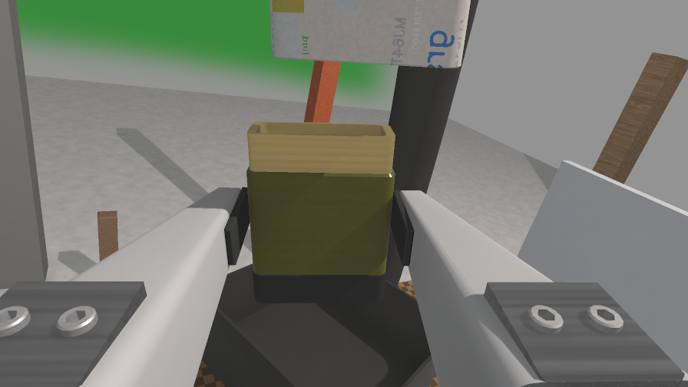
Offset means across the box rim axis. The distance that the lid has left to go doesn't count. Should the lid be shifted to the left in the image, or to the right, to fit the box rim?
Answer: It should be shifted to the left.
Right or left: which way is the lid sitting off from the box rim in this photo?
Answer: right
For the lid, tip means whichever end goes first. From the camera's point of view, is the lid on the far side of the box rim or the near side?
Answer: The near side
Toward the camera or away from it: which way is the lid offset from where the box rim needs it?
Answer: Toward
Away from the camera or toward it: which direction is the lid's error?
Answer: Toward the camera.
